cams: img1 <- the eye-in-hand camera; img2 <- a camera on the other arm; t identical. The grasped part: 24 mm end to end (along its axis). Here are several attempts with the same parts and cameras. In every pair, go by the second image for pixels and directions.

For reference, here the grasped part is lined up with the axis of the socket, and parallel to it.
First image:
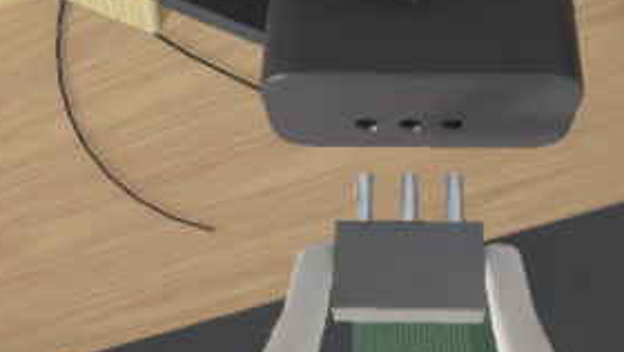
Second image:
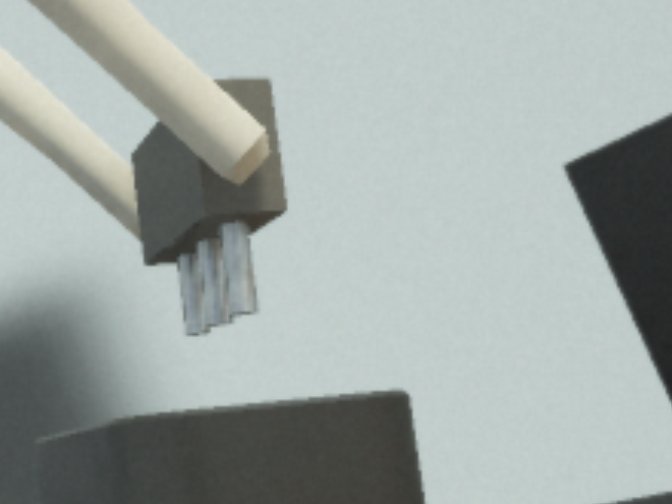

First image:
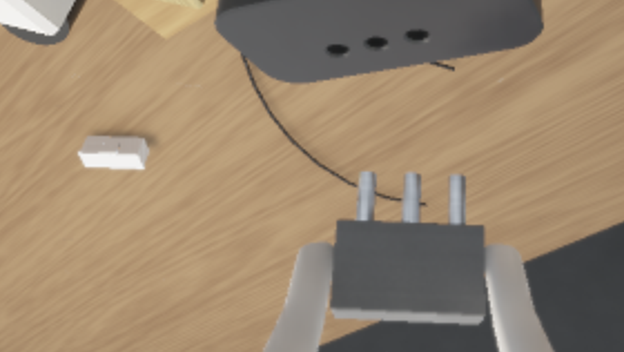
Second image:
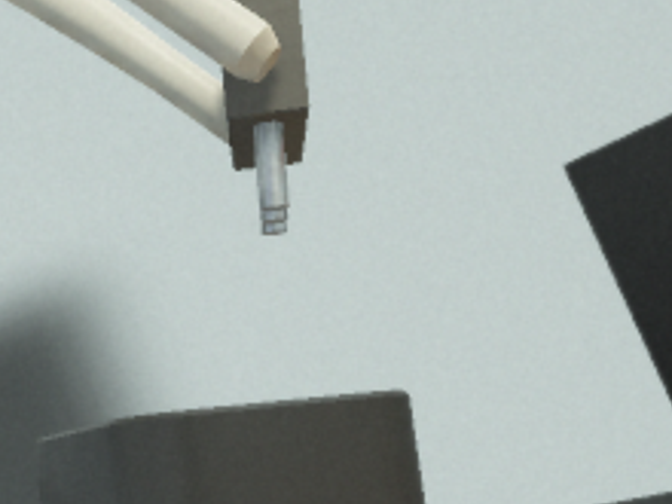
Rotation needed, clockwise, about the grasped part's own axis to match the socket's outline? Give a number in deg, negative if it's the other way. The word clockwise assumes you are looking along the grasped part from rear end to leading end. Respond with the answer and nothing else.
-21.4
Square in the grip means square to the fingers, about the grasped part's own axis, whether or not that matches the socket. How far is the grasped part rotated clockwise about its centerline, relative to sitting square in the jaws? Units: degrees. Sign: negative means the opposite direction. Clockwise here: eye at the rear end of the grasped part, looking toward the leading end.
-0.1
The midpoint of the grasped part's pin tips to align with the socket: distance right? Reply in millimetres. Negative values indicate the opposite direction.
-7.8
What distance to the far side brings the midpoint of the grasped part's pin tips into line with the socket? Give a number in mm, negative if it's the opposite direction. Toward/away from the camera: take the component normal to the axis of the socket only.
-7.0
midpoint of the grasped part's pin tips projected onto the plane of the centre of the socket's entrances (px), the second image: (299, 408)

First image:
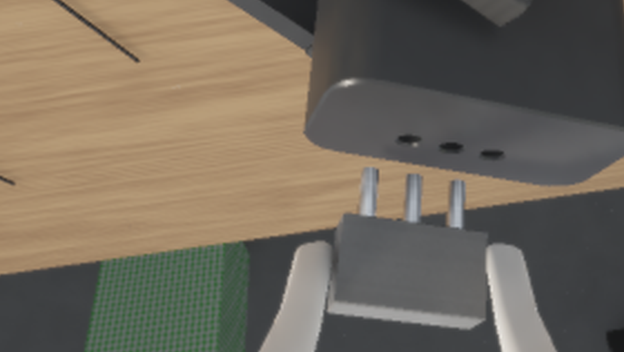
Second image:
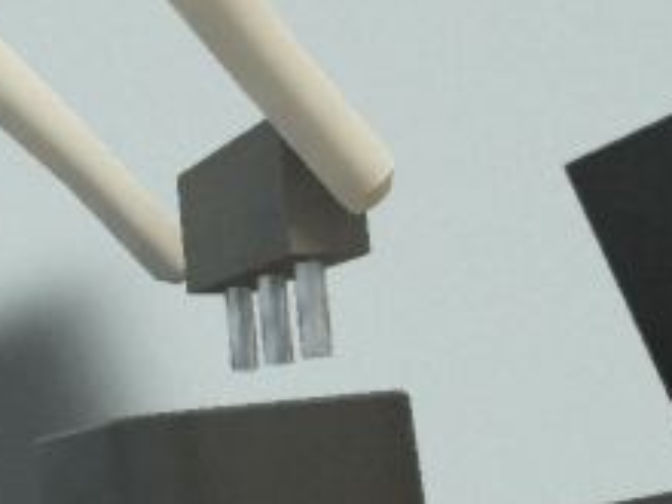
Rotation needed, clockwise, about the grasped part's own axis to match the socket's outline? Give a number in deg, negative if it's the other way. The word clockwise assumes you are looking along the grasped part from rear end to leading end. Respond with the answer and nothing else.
+6.7
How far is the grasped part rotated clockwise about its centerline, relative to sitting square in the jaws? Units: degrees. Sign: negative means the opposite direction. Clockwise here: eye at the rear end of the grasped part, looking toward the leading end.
+12.5
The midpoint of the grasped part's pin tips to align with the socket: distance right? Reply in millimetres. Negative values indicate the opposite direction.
-5.9
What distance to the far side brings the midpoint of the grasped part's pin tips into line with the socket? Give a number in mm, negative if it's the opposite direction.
+3.5
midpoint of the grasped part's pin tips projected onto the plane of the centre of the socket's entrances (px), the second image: (285, 407)

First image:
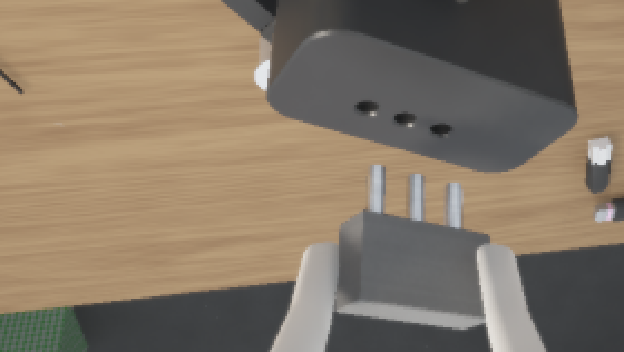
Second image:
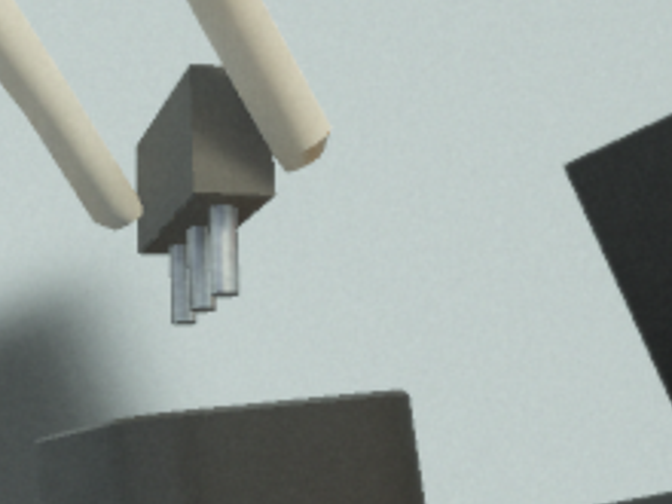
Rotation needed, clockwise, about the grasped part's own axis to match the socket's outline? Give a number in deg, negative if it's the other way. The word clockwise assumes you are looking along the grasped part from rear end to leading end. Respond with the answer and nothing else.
-0.6
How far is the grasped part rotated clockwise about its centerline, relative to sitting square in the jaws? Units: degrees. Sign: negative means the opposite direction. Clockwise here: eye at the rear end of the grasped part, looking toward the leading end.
+29.9
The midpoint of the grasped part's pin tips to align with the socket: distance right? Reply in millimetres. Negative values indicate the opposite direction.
+1.6
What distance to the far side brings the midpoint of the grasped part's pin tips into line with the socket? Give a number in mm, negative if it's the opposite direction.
-1.1
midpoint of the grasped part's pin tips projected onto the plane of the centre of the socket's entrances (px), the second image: (216, 416)
